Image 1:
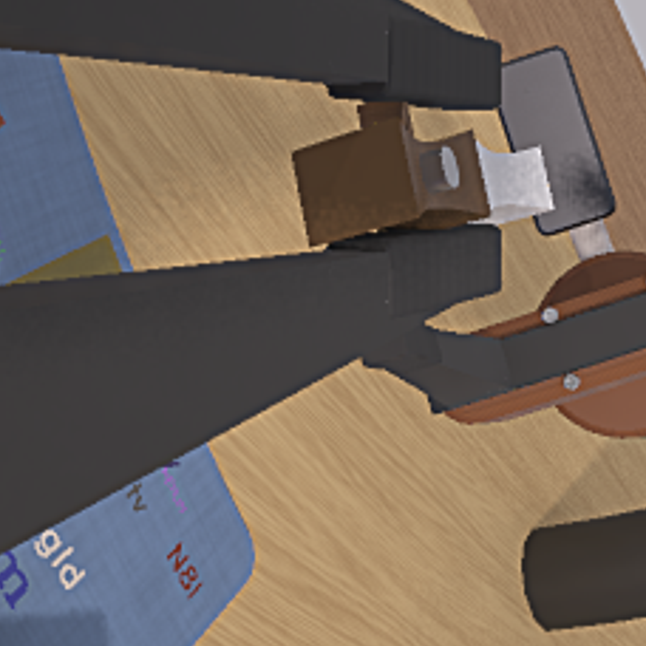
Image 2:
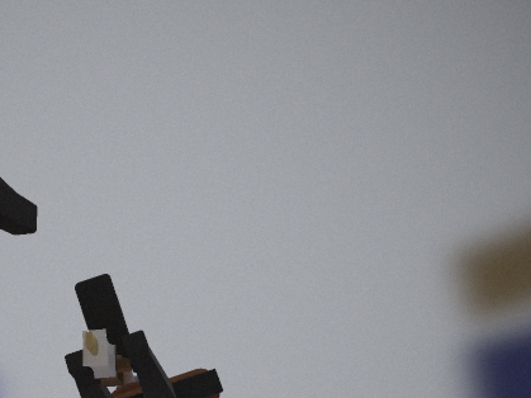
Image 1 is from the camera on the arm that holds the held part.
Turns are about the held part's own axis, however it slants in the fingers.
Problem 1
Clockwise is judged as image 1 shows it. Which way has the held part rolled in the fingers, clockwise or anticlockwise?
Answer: Anticlockwise

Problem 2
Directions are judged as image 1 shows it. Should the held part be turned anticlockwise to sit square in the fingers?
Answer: No

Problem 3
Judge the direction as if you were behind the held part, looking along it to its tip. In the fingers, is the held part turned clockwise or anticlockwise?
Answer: Anticlockwise
